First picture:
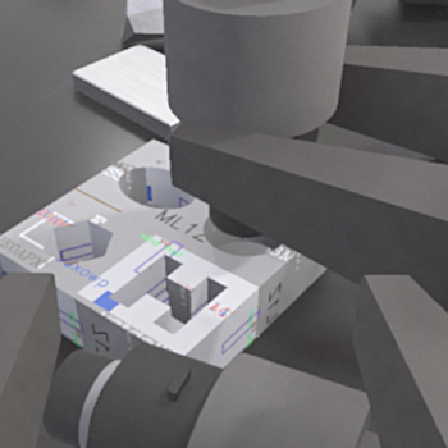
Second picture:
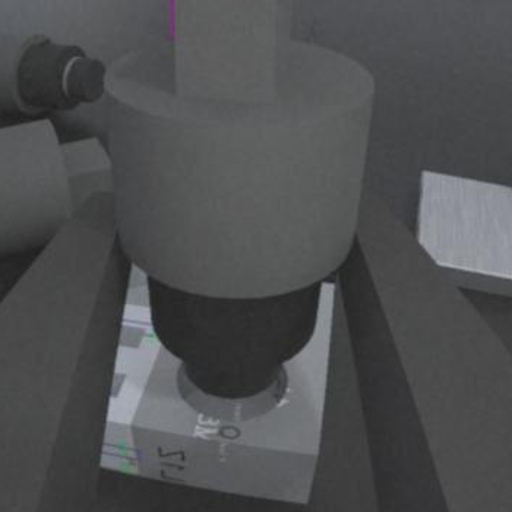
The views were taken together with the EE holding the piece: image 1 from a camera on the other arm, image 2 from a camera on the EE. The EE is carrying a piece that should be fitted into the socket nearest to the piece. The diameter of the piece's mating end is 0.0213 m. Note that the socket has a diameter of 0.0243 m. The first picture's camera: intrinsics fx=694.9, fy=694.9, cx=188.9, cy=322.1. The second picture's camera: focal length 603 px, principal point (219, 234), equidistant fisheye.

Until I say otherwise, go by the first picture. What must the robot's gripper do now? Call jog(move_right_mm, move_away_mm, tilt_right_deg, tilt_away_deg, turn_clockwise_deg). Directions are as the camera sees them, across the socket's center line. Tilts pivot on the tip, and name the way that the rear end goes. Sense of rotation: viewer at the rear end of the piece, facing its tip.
jog(-0.1, 0.0, 0, 0, 0)

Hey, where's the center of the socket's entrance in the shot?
(245, 228)

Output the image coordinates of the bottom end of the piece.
(246, 215)

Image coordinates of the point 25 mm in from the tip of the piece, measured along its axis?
(249, 135)

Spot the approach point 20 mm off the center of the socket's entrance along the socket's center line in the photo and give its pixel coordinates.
(248, 168)

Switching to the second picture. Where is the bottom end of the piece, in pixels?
(232, 362)

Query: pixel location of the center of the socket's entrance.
(232, 377)

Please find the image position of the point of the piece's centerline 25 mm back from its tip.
(234, 269)

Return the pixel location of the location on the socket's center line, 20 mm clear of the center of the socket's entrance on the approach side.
(233, 309)

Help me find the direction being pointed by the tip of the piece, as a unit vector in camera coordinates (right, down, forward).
[0.00, 0.83, 0.56]

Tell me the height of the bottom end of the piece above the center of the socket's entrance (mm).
4.8

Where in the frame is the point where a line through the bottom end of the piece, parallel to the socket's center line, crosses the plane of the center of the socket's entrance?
(232, 377)

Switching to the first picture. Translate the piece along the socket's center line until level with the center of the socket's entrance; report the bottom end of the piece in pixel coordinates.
(245, 229)
